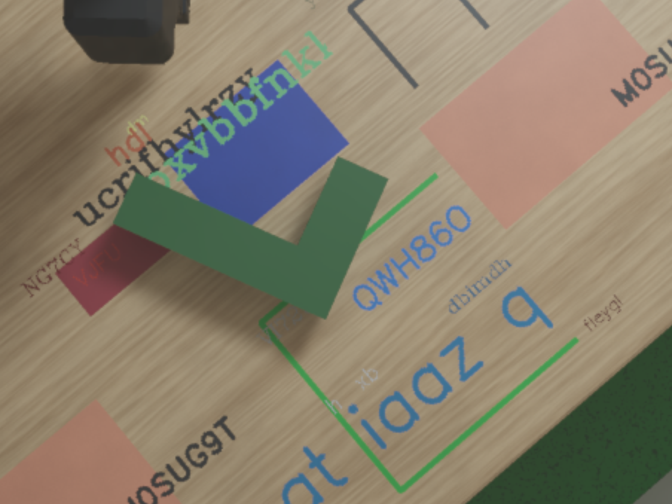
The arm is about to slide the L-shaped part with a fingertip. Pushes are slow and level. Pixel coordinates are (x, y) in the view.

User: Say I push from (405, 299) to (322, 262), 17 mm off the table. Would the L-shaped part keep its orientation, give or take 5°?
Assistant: Yes
